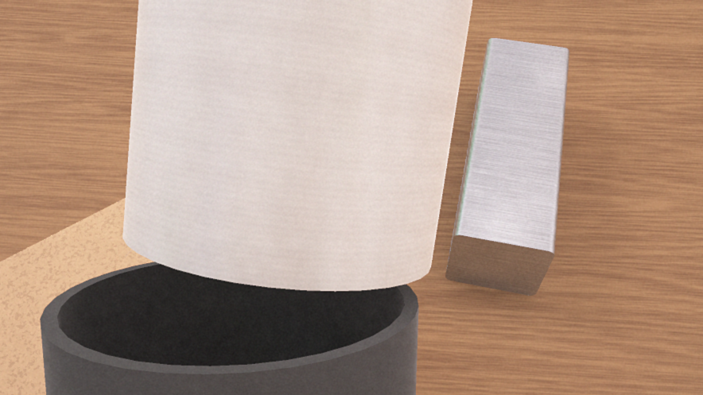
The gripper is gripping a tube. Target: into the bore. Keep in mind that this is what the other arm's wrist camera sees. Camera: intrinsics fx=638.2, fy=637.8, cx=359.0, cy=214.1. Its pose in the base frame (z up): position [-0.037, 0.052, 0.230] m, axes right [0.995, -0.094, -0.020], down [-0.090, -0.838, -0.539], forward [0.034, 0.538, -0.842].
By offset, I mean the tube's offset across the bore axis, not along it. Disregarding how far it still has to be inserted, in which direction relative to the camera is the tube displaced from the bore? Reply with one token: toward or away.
away

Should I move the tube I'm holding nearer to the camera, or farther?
I should move it nearer.

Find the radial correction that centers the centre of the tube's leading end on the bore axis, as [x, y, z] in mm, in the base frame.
[-4.3, -4.4, 5.2]

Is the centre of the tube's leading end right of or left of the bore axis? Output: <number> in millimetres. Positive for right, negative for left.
5.0

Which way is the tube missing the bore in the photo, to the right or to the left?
It's missing it to the right.

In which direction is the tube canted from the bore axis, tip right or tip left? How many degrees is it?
left, 6.7°

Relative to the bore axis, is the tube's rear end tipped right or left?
right

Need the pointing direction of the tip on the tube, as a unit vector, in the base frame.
[-0.21, -0.71, -0.67]

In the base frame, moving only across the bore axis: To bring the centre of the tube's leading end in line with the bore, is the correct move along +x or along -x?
-x

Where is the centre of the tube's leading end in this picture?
(281, 243)

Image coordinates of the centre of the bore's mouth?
(239, 296)

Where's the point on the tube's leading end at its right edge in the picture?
(425, 256)

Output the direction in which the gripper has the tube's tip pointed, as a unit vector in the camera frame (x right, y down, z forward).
[-0.13, 0.98, 0.17]

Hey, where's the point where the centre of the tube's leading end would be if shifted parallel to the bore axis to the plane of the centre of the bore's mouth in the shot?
(282, 279)

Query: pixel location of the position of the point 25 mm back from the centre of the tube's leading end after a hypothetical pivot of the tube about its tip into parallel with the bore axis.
(280, 28)

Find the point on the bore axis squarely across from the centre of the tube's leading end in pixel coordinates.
(238, 257)
